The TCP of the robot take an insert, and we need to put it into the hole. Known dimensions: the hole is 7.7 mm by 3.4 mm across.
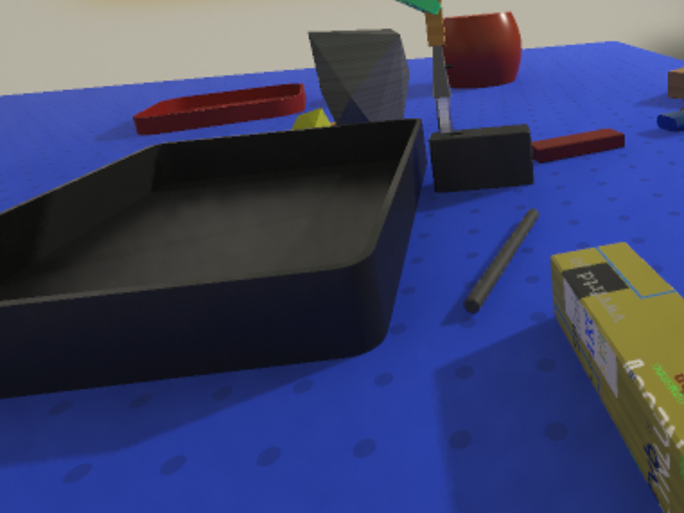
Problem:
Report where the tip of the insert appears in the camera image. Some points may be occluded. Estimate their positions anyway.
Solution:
(446, 132)

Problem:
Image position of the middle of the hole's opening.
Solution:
(455, 133)

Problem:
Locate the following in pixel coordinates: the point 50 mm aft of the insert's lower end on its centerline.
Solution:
(434, 19)

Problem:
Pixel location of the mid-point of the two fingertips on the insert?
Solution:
(439, 11)

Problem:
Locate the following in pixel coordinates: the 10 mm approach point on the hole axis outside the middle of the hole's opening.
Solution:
(453, 111)

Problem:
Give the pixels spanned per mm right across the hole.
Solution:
2.3

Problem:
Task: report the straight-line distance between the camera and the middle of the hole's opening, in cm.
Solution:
22.8 cm

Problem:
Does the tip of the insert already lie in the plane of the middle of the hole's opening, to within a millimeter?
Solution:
yes

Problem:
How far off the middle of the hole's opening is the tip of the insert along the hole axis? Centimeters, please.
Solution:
0.08 cm

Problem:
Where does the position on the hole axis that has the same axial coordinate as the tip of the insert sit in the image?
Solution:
(455, 132)

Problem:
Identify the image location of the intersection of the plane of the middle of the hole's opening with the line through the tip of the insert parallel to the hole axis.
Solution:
(446, 134)

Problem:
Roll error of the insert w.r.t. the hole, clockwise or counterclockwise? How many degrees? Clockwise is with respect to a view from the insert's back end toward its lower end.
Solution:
Unclear from this view: somewhere between 37.0° clockwise and 20.0° counterclockwise. A closer look or another angle would help.

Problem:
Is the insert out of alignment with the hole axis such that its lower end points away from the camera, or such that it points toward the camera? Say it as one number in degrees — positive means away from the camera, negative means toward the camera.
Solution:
-9.3

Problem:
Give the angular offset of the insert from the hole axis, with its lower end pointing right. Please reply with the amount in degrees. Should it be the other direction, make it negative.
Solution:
-0.6
